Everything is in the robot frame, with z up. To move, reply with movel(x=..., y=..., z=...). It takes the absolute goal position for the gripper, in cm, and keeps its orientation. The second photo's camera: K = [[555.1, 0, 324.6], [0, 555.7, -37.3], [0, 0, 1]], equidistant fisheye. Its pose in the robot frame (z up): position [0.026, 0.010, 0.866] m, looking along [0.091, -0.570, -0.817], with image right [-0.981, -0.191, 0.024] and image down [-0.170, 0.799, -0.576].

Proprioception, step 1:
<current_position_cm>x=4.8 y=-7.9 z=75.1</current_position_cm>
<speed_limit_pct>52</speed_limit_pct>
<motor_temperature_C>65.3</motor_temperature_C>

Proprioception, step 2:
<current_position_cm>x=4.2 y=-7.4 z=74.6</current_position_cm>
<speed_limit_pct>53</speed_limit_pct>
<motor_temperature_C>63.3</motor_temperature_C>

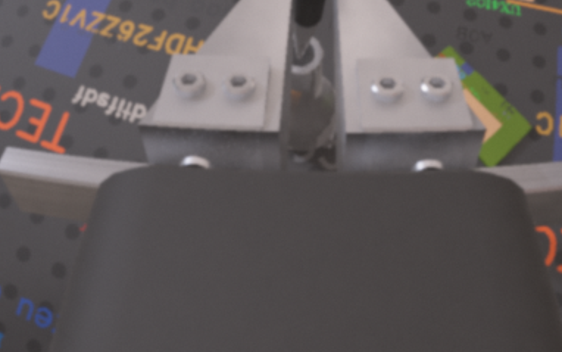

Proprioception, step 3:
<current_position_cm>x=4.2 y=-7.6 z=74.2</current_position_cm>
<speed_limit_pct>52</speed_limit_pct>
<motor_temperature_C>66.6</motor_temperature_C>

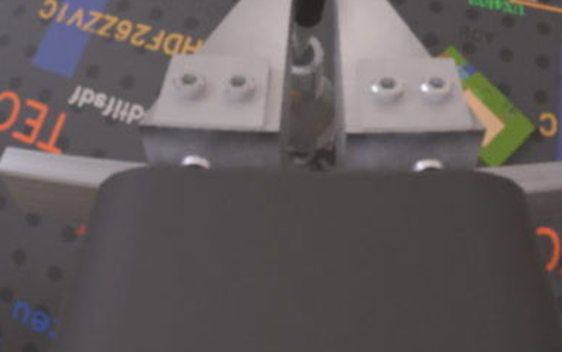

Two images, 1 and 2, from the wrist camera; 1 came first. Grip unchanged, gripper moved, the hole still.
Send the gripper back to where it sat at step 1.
movel(x=4.8, y=-7.9, z=75.1)

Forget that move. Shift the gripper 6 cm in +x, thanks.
movel(x=10.2, y=-7.6, z=74.2)
